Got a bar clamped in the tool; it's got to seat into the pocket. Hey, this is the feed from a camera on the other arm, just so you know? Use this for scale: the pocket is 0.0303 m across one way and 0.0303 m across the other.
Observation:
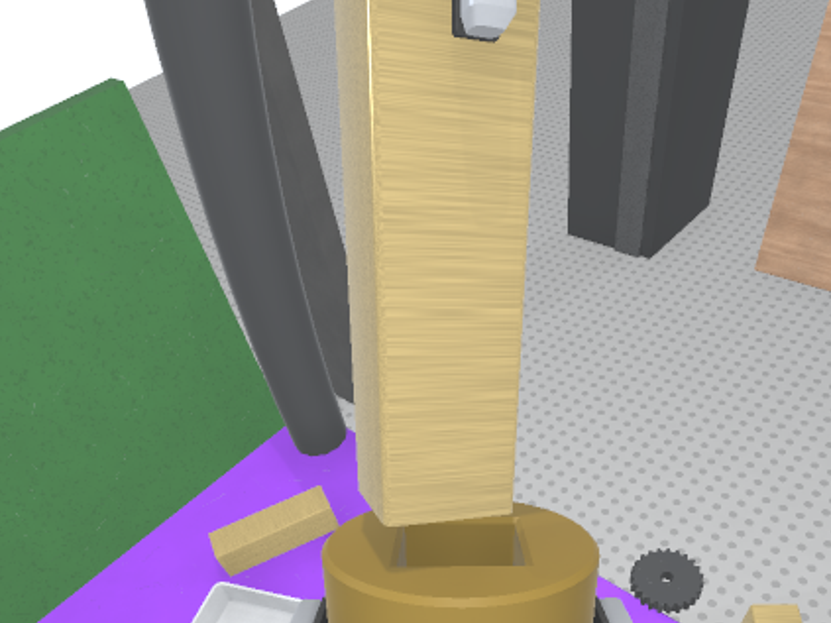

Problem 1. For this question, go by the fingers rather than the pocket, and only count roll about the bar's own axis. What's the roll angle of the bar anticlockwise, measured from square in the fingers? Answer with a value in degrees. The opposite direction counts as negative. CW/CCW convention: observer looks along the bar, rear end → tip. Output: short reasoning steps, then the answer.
Across its tip, its midline runs from [369, 506] to [490, 494]
Square in the fingers, that would run from [371, 507] to [487, 492]
So it's rolled about 6° clockwise
So: -6
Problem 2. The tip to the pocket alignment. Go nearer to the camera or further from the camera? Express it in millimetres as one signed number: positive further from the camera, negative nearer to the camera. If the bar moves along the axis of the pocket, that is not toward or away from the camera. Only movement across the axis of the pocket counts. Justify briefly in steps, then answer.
Tip at [431, 500], pocket at [460, 539]
Gap along the axis ≈ 12.1 mm
Pushed straight in, it lands at [432, 547]
Its miss has a component of 7.3 px nearer to the camera
Scale that way ≈ 1.51 px/mm
Offset = 7.3 / 1.51 = 4.8 mm
So: 4.8
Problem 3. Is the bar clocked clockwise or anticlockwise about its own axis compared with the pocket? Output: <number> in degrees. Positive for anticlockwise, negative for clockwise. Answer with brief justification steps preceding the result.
Across its tip, its midline runs from [369, 506] to [490, 494]
Matched to the pocket, that would run from [368, 499] to [494, 500]
So it's rolled about 19° anticlockwise
So: 19
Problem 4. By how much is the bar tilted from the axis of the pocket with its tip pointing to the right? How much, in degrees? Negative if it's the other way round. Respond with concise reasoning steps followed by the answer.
Tip at [431, 500]
50 mm back along its center line: [431, 266]
If it were straight, that would be at [427, 266]
The difference has a component of 4.3 px to the right
At about 4.88 px/mm, that's 4.3 / 4.88 = 0.9 mm
Its rear end leans asin(0.9 / 50) = 1° that way, so its tip points to the left
So: -1
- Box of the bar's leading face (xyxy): [356, 478, 515, 527]
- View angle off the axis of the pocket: 68°
